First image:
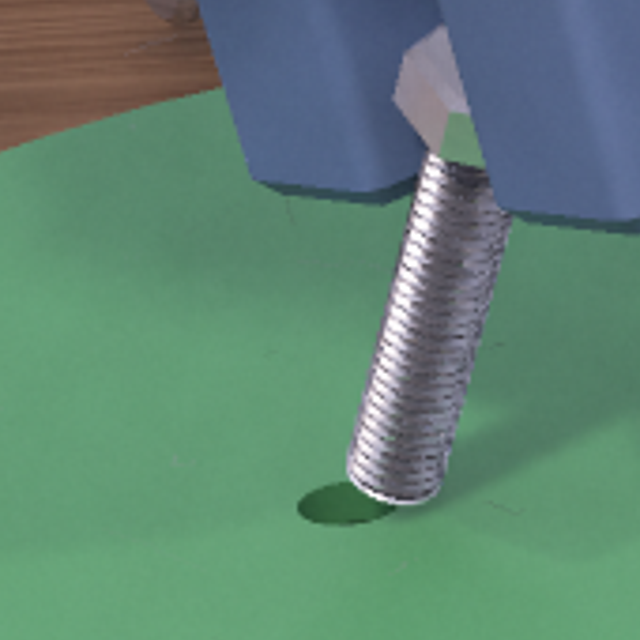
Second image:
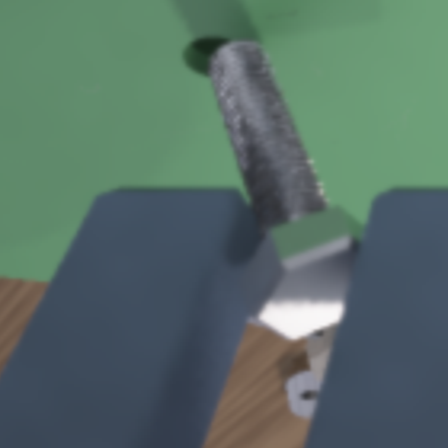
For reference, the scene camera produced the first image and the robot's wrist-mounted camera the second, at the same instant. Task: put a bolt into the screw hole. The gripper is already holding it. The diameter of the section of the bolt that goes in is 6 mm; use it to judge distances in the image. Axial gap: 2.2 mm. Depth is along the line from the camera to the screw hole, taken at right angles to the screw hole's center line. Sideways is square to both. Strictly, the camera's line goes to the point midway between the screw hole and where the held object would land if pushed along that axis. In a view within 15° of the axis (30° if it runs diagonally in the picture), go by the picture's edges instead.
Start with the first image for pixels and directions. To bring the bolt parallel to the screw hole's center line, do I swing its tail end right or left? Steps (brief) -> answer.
Tip at (392, 476)
20 mm back along its center line: (459, 222)
If it were straight, that would be at (343, 171)
The difference has a component of 105.0 px right
At about 17.16 px/mm, that's 105.0 / 17.16 = 6.1 mm
Its tail end leans asin(6.1 / 20) = 18° that way, so its tip points left
Answer: Left

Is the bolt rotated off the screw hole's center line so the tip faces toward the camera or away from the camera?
Away

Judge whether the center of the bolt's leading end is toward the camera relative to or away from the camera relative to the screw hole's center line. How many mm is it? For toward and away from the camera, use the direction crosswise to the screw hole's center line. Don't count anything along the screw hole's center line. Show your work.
The first image: tip at (392, 476), screw hole at (350, 502)
The second image: tip at (237, 61), screw hole at (215, 57)
Let g be the gap along the axis, d the offset away from the first image's camera, and s the offset to the right in the first image
s ≈ 2.7 mm
In the first image it looks 1.2 mm out along the axis: 0.91 g + 0.41 d = 1.2
In the second image it looks 2.2 mm across the axis (right is positive): -0.99 d + 0.17 s = 2.2
Solving: g = 2.1 mm, d = -1.8 mm
Answer: 1.8 mm toward

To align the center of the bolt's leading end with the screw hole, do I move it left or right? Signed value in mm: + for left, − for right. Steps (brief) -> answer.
Tip at (392, 476), screw hole at (350, 502)
Gap along the axis ≈ 2.2 mm
Pushed straight in, it lands at (397, 508)
Its miss has a component of 45.3 px right
Scale that way ≈ 16.55 px/mm
Offset = 45.3 / 16.55 = 2.7 mm
Answer: 2.7
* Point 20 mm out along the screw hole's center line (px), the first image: (300, 199)
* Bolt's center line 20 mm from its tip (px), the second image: (284, 192)
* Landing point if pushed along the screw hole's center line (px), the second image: (241, 46)

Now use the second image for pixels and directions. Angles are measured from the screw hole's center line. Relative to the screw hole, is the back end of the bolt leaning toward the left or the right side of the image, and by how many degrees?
Toward the right side, 19 degrees

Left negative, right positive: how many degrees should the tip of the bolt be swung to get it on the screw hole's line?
19°

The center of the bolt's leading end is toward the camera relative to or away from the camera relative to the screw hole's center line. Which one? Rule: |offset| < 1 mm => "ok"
Toward

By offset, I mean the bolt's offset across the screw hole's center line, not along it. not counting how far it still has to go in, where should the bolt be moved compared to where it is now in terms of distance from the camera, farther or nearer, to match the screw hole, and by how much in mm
farther, 2.4 mm
